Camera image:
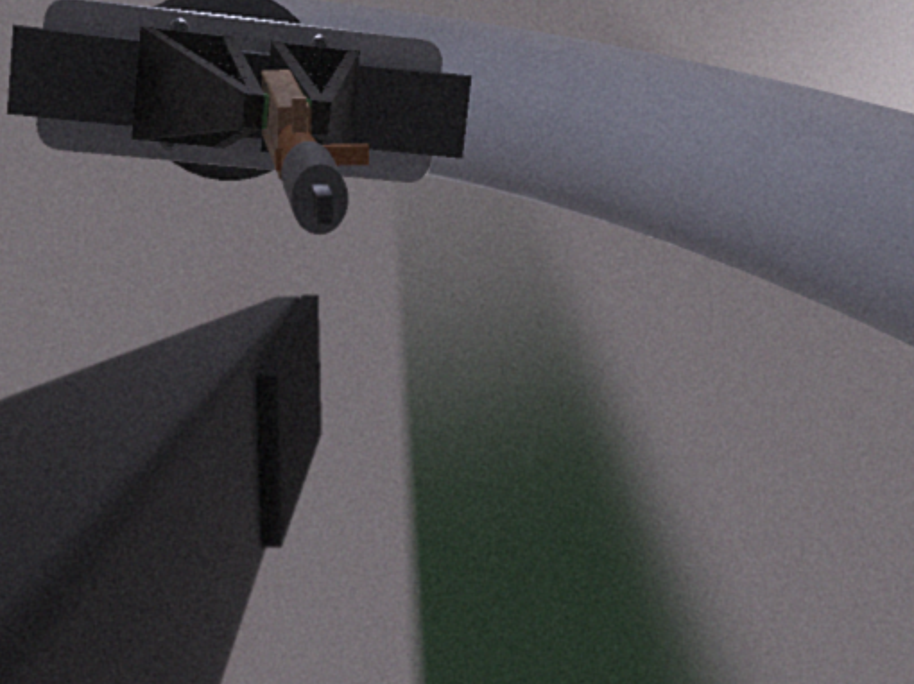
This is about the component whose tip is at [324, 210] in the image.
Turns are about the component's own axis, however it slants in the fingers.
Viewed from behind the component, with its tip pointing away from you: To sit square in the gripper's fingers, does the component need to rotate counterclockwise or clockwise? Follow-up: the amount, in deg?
counterclockwise, 7°
